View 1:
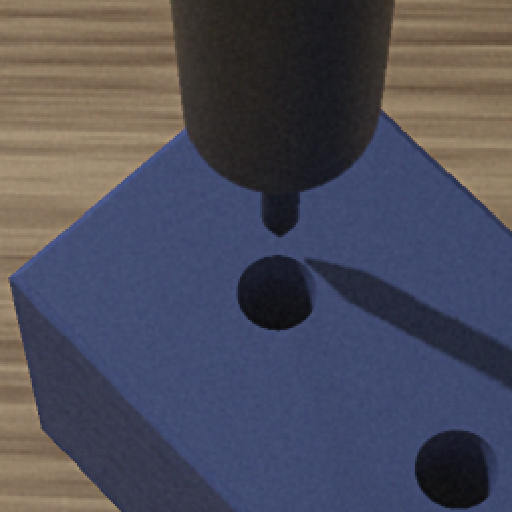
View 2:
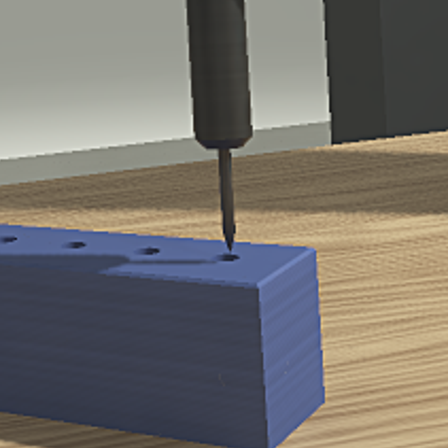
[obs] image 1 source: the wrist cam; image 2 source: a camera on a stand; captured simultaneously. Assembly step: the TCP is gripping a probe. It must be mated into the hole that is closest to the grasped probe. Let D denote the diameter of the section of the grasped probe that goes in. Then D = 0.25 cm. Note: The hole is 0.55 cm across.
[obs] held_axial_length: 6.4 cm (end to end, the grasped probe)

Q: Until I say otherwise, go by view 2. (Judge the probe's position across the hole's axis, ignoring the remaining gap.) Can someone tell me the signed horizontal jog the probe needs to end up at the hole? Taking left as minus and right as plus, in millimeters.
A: -1.0 mm
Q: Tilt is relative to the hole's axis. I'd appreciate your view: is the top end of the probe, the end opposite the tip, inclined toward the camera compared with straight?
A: No
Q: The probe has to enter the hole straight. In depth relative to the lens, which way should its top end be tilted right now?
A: Toward the lens
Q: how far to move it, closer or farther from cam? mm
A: farther, 3.1 mm
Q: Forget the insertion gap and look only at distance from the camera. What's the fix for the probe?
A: Move it away from the camera.
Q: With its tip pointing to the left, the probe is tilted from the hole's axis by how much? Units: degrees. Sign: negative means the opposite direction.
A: 0
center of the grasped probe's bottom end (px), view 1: (280, 235)
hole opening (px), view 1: (277, 292)
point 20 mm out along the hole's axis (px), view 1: (291, 150)
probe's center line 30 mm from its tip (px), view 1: (282, 31)
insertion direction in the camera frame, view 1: [0.06, 0.26, 0.96]
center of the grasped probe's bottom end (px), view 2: (230, 251)
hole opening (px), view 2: (225, 257)
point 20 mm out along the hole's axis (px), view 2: (218, 154)
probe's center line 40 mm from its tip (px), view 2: (217, 40)
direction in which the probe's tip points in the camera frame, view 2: [0.06, 1.00, -0.03]
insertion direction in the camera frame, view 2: [0.07, 0.99, 0.07]
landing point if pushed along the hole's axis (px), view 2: (230, 261)
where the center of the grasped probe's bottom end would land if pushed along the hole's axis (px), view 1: (278, 248)
